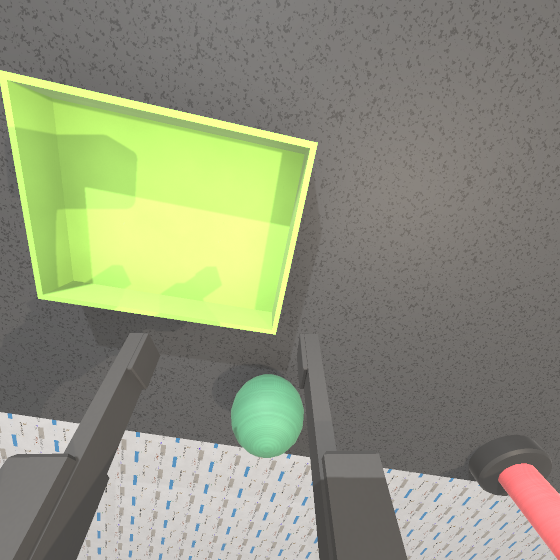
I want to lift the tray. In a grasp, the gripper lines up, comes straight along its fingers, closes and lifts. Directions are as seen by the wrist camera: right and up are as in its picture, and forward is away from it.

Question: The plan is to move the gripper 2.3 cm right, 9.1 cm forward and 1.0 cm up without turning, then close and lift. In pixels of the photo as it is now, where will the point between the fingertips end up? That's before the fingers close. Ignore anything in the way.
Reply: [278, 303]

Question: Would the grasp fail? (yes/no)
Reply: no
